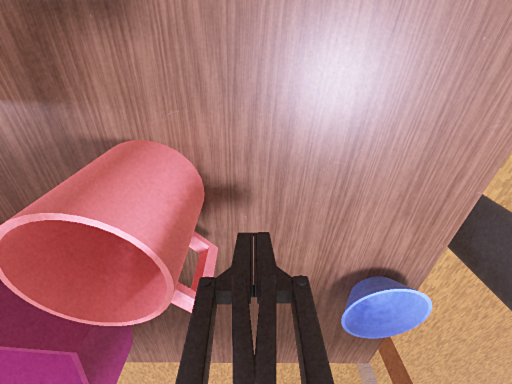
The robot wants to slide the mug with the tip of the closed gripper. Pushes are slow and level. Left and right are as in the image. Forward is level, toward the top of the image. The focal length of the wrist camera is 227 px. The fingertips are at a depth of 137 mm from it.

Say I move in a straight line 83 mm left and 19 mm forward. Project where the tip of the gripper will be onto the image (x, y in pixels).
(103, 214)

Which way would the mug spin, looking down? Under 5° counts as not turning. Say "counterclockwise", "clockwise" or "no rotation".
counterclockwise

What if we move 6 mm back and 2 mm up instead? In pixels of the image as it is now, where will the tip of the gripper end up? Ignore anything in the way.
(253, 247)
